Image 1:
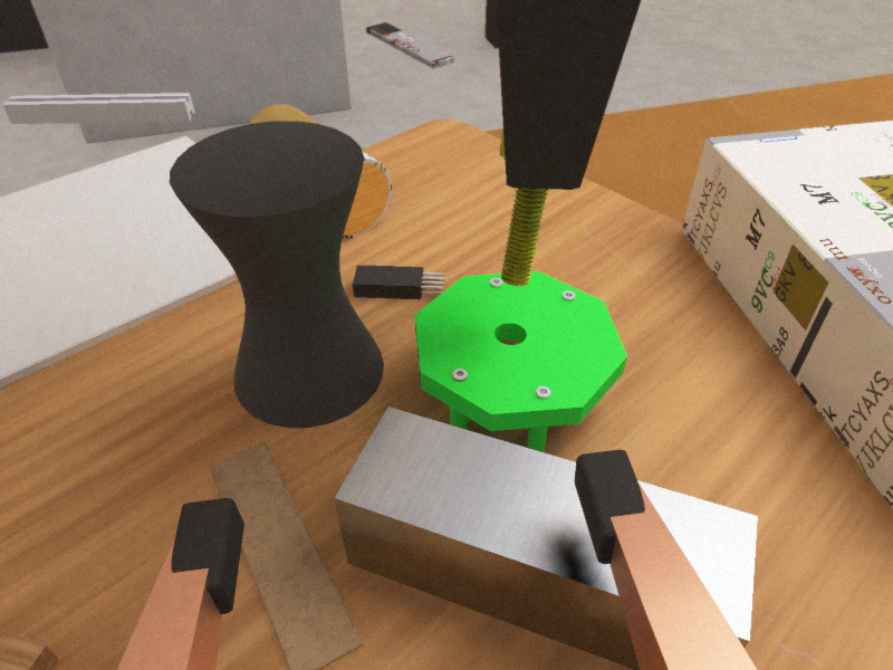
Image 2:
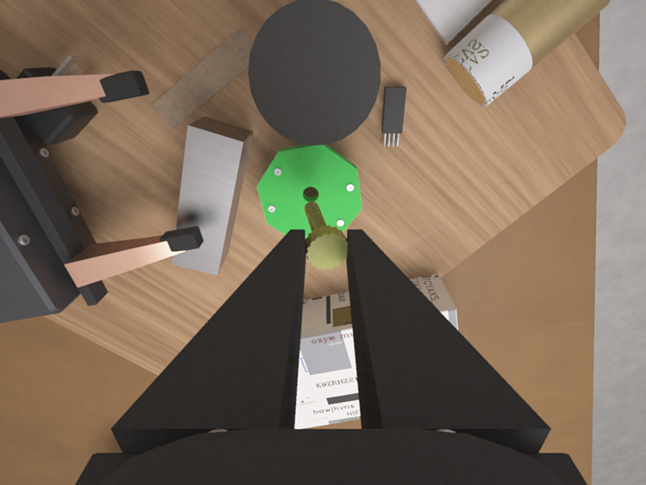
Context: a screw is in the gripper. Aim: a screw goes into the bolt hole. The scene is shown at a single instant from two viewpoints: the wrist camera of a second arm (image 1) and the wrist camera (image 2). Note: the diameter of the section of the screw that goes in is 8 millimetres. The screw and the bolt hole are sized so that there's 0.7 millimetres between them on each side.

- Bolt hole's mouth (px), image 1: (510, 333)
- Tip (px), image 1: (515, 280)
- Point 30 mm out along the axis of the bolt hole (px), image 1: (517, 248)
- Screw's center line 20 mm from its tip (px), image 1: (528, 209)
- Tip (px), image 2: (311, 207)
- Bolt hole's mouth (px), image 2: (310, 194)
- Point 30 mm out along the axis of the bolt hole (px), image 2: (308, 216)
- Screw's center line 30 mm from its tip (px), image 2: (323, 239)
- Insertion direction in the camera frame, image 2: [0.00, -0.48, 0.88]
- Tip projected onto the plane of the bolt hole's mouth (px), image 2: (312, 194)
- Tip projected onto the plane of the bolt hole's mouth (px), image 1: (510, 331)

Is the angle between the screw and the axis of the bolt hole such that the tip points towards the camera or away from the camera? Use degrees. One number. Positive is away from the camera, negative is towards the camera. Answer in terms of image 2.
-5

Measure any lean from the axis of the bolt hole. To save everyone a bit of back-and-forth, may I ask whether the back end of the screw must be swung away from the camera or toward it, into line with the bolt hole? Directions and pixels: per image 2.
Toward

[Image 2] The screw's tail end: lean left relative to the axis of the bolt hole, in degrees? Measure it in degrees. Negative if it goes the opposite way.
-13

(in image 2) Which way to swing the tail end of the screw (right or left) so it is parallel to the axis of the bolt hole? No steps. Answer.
Left

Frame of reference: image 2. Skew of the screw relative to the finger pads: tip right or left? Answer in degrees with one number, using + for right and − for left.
-12

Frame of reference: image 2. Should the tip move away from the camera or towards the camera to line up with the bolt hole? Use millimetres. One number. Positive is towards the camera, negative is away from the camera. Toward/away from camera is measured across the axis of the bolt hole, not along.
0.0
